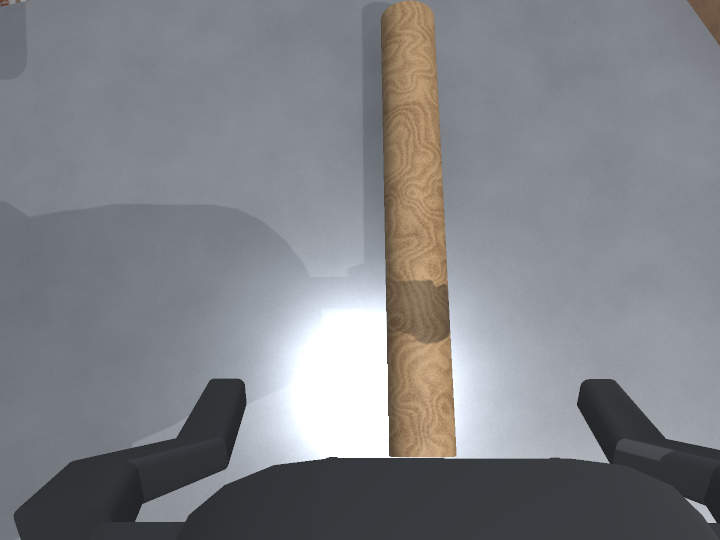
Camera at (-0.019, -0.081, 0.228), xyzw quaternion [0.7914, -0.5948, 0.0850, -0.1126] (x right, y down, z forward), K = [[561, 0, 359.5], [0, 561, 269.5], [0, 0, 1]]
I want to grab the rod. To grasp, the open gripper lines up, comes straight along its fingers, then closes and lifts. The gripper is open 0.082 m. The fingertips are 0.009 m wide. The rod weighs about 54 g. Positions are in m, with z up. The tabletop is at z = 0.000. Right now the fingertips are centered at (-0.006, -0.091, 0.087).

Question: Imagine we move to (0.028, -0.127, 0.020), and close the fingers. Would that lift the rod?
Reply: No.

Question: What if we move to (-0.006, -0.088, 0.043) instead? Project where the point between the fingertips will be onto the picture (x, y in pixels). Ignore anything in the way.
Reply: (391, 400)

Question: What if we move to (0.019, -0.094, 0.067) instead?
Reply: (437, 317)

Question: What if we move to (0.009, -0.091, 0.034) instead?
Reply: (409, 361)

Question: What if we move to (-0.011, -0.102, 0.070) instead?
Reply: (439, 426)

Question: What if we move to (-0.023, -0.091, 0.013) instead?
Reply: (382, 451)

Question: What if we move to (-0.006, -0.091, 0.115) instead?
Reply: (425, 384)

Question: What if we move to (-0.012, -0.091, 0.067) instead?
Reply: (400, 418)

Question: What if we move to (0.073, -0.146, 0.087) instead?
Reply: (677, 170)
